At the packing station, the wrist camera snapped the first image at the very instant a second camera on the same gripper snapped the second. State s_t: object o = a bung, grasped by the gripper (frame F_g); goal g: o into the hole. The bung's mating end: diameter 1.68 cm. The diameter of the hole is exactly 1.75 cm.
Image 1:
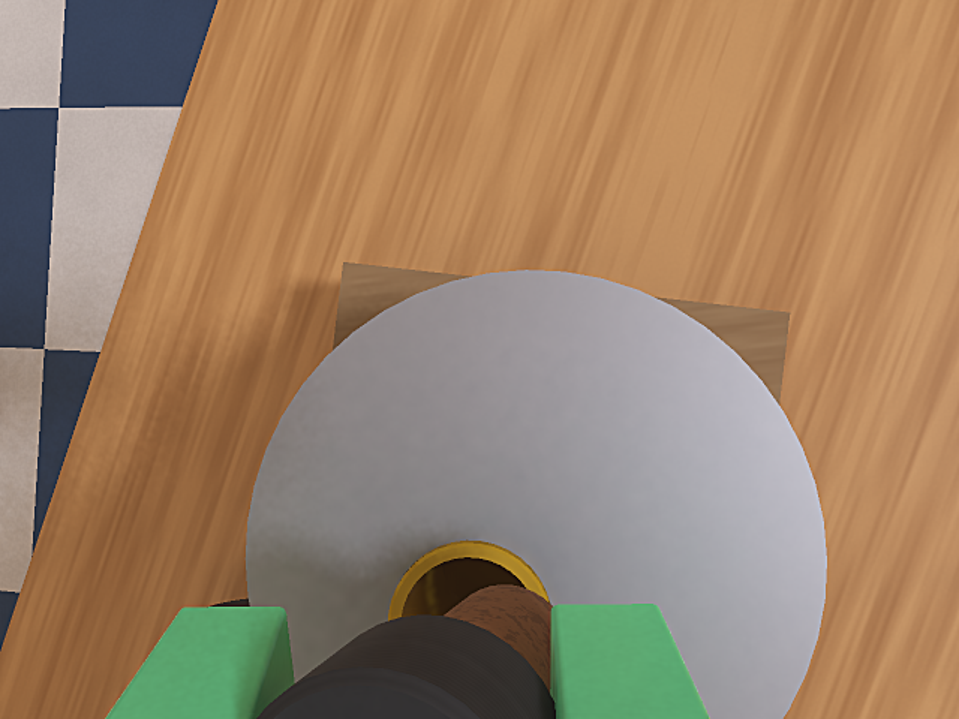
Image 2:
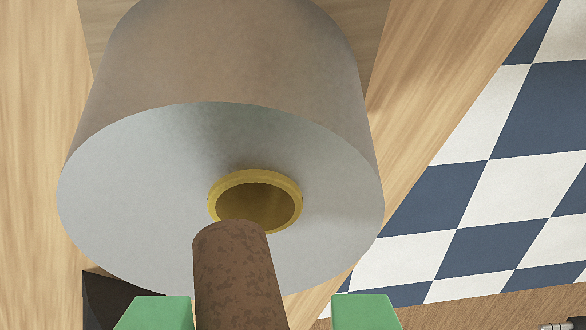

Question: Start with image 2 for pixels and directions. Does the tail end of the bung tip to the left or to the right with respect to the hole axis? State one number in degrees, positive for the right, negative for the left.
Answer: 9.2
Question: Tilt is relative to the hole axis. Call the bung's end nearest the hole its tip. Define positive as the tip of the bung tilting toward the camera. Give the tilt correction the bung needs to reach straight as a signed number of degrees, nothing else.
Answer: 1.8
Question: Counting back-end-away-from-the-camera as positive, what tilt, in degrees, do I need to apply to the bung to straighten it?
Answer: 1.8 degrees
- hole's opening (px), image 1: (469, 626)
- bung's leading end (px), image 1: (507, 649)
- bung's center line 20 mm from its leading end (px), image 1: (464, 708)
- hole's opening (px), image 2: (255, 208)
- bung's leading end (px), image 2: (229, 242)
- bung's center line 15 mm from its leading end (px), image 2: (239, 306)
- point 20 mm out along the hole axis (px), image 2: (254, 290)
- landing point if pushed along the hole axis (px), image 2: (231, 208)
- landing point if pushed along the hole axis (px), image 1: (510, 630)
